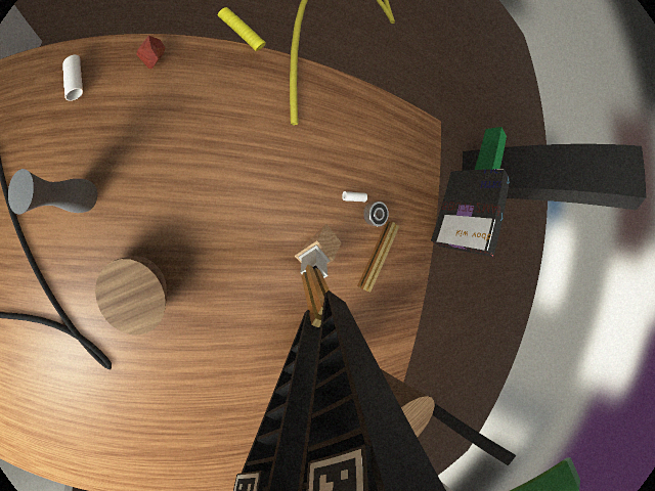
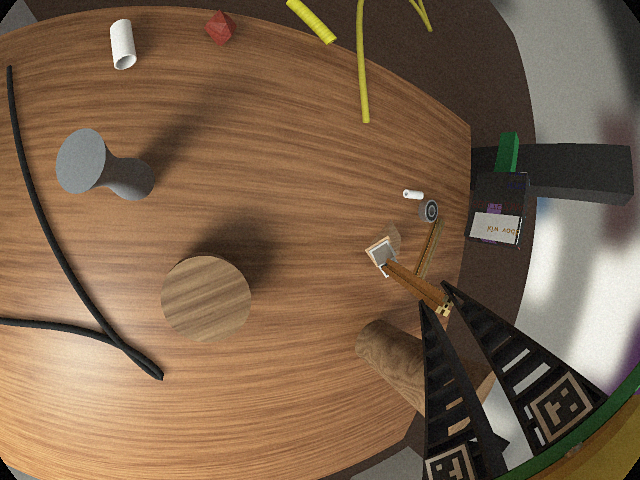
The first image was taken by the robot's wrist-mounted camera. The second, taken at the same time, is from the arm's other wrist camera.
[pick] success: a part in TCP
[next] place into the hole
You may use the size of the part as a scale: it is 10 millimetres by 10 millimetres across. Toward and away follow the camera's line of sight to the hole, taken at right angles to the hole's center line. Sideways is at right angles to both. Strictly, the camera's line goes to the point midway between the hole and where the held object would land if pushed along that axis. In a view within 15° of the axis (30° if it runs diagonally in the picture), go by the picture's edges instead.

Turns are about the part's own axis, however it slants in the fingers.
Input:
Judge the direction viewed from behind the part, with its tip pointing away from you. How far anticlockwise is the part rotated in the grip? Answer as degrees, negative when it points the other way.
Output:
12
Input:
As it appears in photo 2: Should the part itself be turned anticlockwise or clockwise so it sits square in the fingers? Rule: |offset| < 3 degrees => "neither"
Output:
clockwise
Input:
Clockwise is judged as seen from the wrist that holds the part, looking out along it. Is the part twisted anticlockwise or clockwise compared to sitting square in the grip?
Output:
anticlockwise
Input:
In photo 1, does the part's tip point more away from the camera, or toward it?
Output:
away
